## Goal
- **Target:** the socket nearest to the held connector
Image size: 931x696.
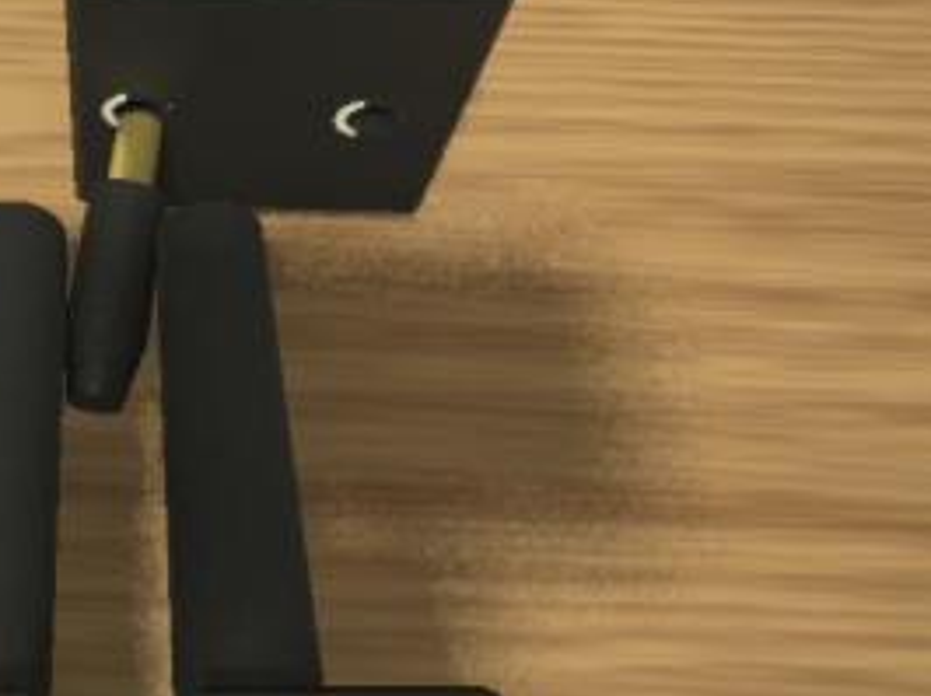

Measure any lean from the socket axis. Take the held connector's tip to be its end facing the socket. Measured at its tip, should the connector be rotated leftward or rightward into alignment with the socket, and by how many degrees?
Leftward, 7°
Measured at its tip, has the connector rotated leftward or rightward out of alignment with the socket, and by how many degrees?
Rightward, 7°
